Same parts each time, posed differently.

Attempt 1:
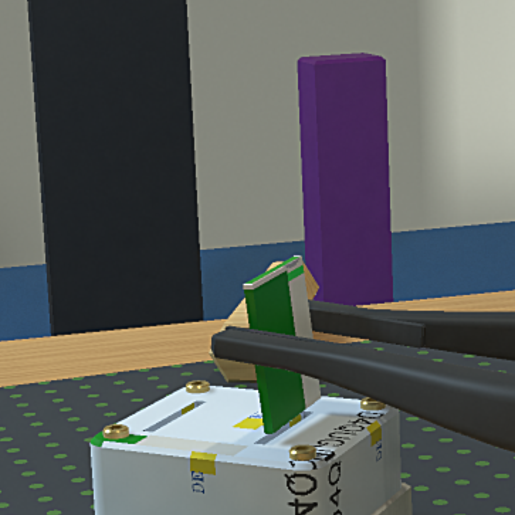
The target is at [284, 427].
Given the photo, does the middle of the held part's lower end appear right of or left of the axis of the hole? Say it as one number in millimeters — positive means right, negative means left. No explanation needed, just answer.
2
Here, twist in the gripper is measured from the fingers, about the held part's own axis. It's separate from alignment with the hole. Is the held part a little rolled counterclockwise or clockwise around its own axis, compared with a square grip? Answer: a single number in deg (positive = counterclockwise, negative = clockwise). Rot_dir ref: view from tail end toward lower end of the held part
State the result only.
0

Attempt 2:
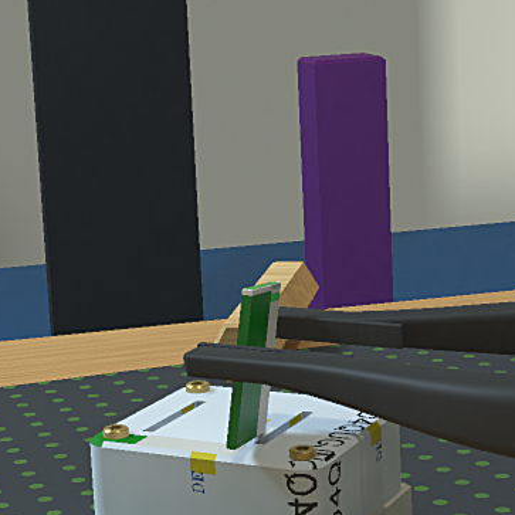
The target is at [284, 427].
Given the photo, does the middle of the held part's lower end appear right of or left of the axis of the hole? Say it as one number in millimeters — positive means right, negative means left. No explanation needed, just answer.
-8
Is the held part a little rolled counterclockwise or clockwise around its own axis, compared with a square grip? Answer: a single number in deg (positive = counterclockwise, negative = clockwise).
12

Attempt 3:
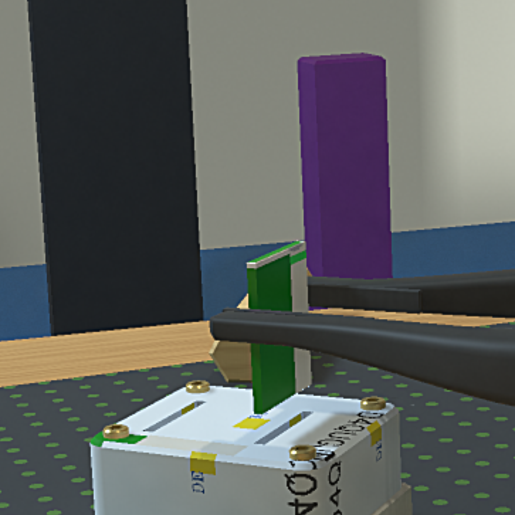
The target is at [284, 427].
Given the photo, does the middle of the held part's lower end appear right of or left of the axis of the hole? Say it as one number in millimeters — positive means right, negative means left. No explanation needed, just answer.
0
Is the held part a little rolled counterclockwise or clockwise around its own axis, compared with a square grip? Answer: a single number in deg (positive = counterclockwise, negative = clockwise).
0

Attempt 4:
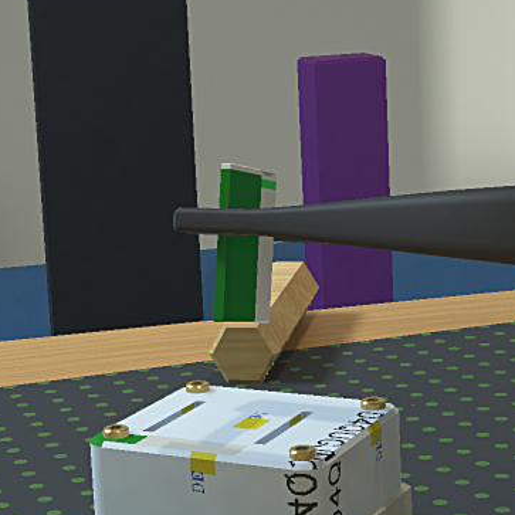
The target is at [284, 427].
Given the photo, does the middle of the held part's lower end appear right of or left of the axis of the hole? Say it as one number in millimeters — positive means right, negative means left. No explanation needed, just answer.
-8
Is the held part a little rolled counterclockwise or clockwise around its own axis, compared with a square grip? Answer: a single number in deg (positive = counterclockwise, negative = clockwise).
5

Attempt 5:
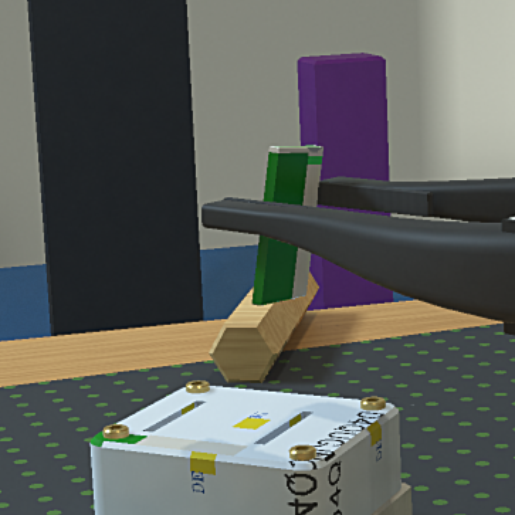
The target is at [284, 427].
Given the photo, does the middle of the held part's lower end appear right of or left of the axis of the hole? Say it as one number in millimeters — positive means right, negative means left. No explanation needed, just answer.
0
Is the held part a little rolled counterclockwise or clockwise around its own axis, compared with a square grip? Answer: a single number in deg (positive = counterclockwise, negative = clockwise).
21

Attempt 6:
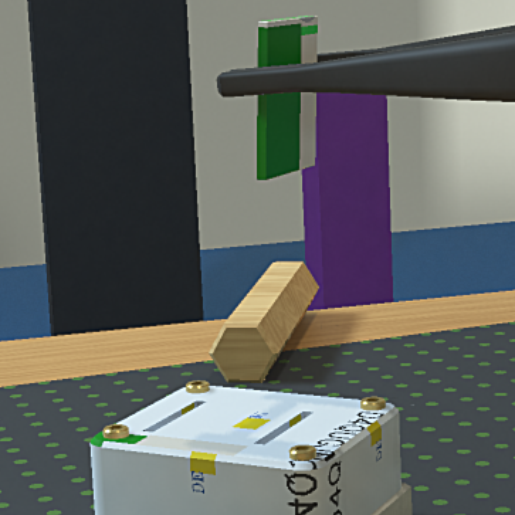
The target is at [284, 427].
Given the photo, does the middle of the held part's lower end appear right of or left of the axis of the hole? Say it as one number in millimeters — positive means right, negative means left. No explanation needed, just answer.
3
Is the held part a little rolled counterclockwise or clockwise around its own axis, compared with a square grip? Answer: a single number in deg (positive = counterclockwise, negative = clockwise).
0
